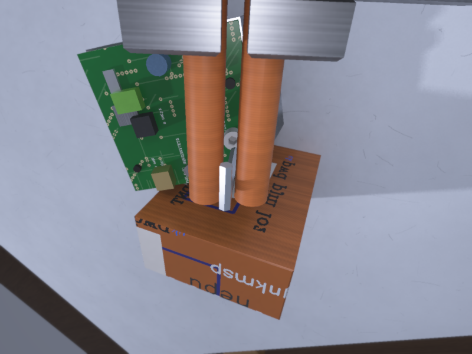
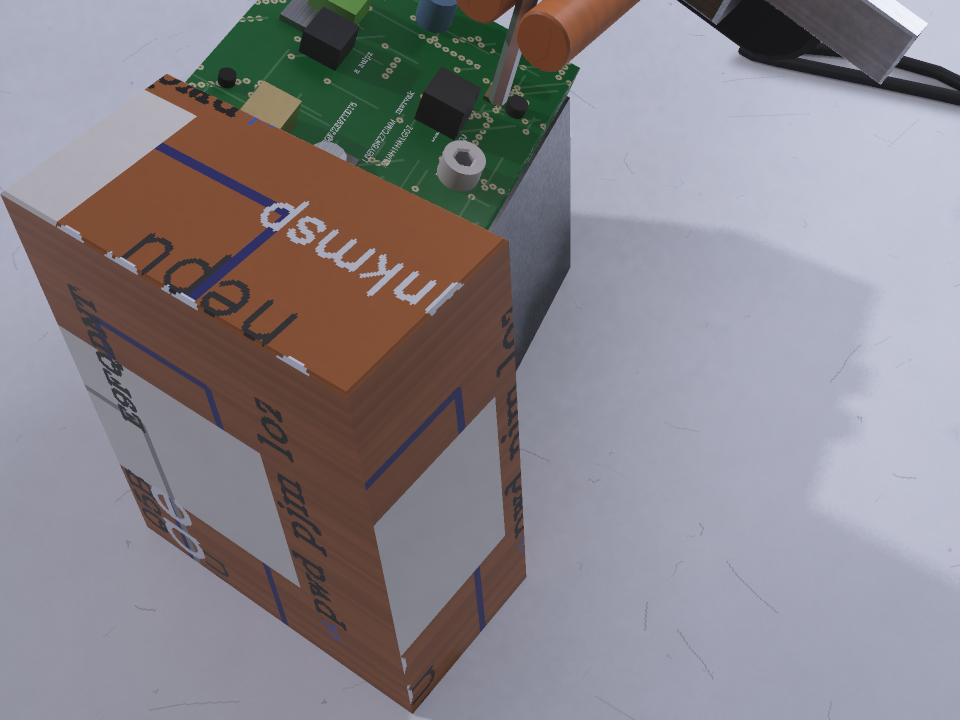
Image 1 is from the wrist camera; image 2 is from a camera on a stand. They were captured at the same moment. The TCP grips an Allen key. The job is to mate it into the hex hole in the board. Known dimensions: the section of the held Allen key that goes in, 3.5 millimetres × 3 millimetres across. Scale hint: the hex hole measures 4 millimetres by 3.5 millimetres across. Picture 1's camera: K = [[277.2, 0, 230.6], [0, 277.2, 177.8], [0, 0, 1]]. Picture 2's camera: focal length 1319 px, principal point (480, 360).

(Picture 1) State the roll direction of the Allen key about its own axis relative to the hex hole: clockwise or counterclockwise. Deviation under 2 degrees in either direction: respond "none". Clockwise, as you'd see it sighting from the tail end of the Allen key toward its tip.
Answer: Clockwise

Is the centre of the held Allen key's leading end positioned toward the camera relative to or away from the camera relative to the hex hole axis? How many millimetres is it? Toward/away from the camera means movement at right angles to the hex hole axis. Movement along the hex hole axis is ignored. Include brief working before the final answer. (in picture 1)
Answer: Picture 1: tip at (234, 150), hex hole at (233, 141)
Picture 2: tip at (497, 100), hex hole at (464, 157)
Let g be the gap along the axis, d the offset away from picture 1's camera, and s the offset to the right in picture 1
s ≈ 0.8 mm
In picture 1 it looks 3.6 mm out along the axis: 0.39 g + 0.92 d - 0.01 s = 3.6
In picture 2 it looks 11.8 mm out along the axis: 0.69 g - 0.69 d - 0.23 s = 11.8
Solving: g = 15.0 mm, d = -2.4 mm
So: 2.4 mm toward

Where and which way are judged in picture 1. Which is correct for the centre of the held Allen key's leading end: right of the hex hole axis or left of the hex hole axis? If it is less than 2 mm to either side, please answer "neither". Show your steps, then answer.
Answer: Tip at (234, 150), hex hole at (233, 141)
Gap along the axis ≈ 15.1 mm
Pushed straight in, it lands at (235, 135)
Its miss has a component of 1.9 px right
Scale that way ≈ 2.35 px/mm
Offset = 1.9 / 2.35 = 0.8 mm
So: neither
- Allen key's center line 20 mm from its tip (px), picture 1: (229, 177)
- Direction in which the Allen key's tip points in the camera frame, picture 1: [0.09, -0.51, 0.86]
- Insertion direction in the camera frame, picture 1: [0.01, -0.51, 0.86]
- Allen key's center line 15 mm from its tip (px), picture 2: (515, 38)
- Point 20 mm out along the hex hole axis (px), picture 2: (494, 86)
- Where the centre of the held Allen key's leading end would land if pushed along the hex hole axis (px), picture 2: (475, 153)

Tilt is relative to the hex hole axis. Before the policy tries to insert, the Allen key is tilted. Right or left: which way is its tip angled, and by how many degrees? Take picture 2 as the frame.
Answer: Right, 5 degrees

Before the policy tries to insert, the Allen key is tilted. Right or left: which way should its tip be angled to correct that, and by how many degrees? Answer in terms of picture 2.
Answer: Left, 5 degrees
